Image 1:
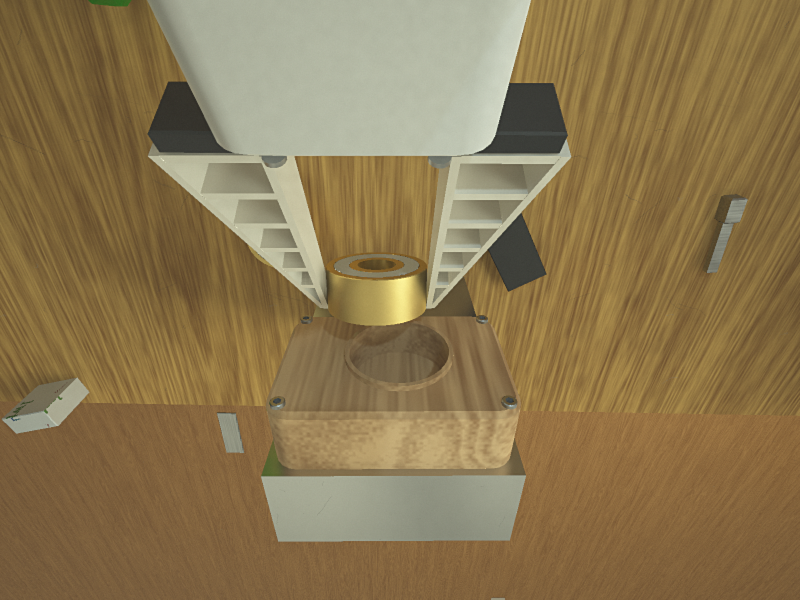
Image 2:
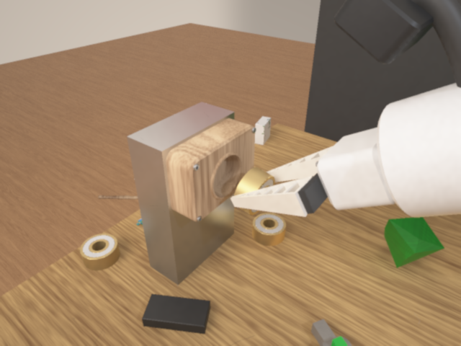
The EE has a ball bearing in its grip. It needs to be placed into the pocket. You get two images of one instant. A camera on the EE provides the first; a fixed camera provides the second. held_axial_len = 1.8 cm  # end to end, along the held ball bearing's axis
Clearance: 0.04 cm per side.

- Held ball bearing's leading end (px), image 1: [377, 305]
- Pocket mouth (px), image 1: [399, 349]
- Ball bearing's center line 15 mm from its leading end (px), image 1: [376, 271]
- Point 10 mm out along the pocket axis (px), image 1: [399, 329]
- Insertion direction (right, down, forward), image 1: [0.00, 0.86, 0.51]
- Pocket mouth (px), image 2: [227, 176]
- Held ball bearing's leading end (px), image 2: [246, 186]
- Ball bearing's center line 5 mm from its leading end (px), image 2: [251, 189]
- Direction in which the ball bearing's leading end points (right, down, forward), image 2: [-0.79, -0.47, 0.41]
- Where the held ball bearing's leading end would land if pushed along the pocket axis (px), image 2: [233, 180]
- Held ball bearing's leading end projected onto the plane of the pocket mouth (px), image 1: [378, 334]
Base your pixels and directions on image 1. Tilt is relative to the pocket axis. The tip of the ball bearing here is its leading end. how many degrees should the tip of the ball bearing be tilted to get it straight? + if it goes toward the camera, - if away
-10°
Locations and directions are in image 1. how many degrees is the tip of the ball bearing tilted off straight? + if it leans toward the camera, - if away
+10°
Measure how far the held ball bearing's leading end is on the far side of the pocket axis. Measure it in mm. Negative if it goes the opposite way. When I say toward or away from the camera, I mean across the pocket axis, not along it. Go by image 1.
10
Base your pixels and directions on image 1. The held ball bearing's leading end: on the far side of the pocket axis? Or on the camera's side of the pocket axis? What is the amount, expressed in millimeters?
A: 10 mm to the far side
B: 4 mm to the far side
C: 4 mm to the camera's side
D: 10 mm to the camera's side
A
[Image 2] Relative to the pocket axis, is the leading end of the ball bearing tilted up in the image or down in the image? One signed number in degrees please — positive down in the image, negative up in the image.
-8
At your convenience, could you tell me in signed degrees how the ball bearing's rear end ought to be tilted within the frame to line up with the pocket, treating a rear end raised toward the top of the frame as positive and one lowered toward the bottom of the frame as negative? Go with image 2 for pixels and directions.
+8°
